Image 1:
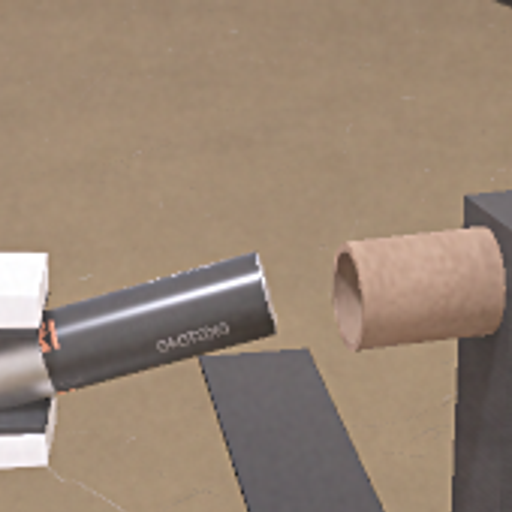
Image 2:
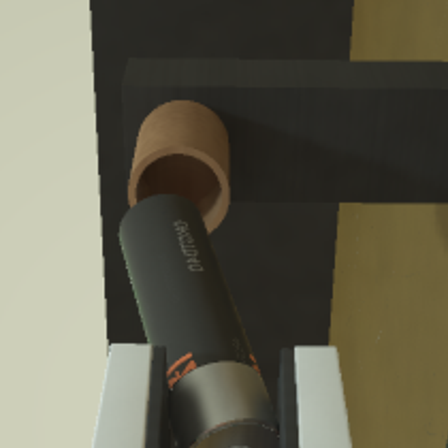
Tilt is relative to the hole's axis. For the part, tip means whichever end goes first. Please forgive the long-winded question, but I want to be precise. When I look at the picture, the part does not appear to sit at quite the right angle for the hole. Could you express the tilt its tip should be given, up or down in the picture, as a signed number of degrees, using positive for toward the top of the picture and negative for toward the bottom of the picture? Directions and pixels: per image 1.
-9°

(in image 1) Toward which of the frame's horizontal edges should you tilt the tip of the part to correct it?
Toward the bottom edge

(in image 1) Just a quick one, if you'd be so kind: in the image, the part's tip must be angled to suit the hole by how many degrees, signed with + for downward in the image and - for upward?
+9°

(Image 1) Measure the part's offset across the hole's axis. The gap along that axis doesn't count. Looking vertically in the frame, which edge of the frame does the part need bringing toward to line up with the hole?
The bottom edge

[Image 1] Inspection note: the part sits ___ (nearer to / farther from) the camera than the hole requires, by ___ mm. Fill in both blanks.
Nearer to, 1 mm

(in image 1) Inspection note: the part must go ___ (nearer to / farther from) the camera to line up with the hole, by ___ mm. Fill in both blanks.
Farther from, 1 mm

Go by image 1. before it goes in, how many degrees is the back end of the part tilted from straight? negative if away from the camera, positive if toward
-17°

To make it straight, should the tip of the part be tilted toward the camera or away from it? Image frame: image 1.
The tip should be tilted 17° away from the camera.

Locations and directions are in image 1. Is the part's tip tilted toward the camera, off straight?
Yes.
